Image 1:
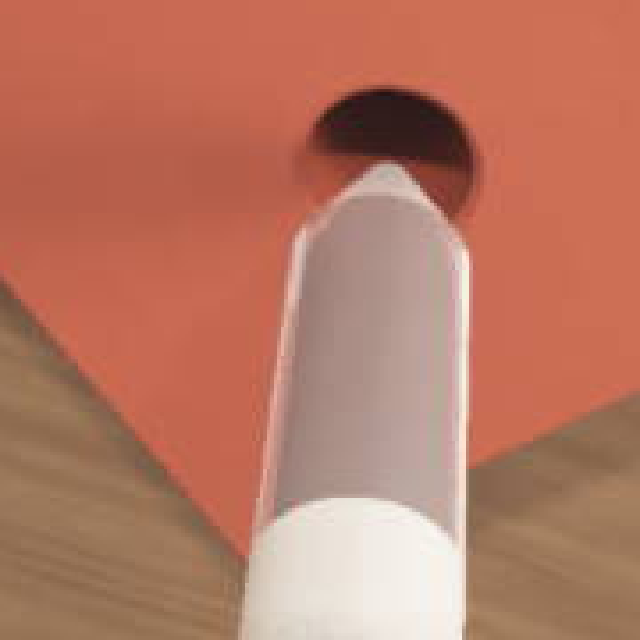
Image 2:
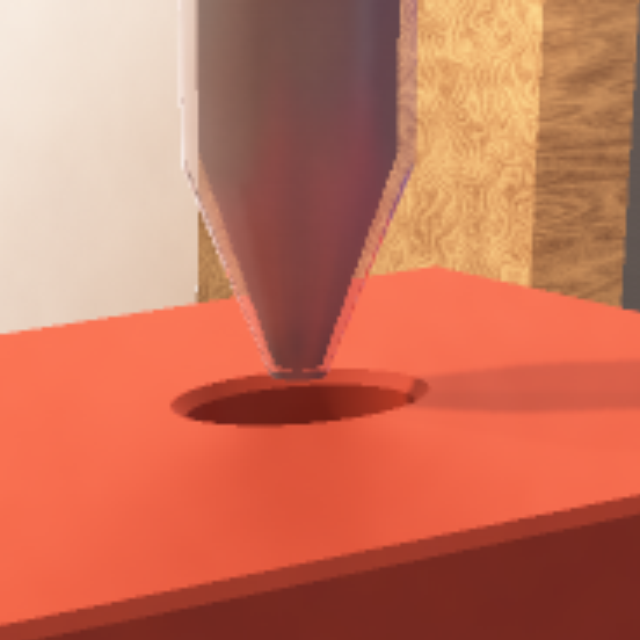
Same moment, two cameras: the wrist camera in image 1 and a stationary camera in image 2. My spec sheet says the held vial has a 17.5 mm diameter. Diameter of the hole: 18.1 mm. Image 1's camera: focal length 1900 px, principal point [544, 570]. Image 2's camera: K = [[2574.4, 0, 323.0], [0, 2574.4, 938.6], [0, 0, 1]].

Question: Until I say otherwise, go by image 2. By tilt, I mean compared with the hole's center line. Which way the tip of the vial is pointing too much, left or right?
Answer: It points too much to the left.
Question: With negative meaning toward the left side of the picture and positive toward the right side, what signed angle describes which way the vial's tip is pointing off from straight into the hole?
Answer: -4.1°
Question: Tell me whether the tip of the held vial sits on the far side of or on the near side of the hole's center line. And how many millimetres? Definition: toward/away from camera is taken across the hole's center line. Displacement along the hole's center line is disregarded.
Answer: 0 mm
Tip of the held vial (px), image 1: [387, 180]
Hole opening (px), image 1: [388, 173]
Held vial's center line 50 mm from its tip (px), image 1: [362, 505]
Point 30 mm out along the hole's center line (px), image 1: [371, 331]
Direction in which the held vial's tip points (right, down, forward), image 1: [-0.02, -0.70, 0.71]
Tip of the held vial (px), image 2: [297, 375]
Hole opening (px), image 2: [299, 396]
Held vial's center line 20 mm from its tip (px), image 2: [297, 104]
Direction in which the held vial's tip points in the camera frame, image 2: [0.00, 0.92, 0.40]
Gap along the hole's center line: 2 mm
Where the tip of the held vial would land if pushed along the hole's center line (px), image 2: [299, 395]
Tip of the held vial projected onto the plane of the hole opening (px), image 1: [388, 172]
